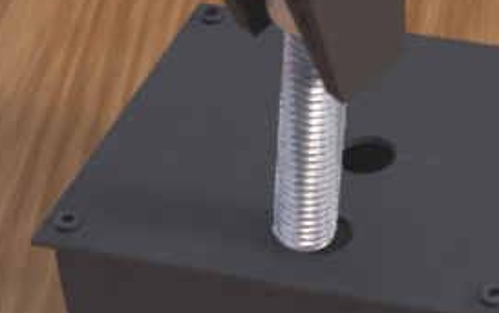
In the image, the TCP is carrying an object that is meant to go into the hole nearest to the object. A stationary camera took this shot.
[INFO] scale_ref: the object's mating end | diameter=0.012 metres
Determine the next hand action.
Swing the object's top 7° to the left and 9° further from the camera, pivoting on its bottom. Shift the object 0.0030 m to the right. Then guide it straight in.
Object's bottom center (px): (304, 229)
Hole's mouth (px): (321, 233)
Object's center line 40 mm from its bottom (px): (314, 79)
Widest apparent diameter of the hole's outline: 65 px
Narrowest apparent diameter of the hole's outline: 41 px
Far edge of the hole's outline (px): (318, 213)
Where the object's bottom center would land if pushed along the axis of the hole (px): (305, 234)
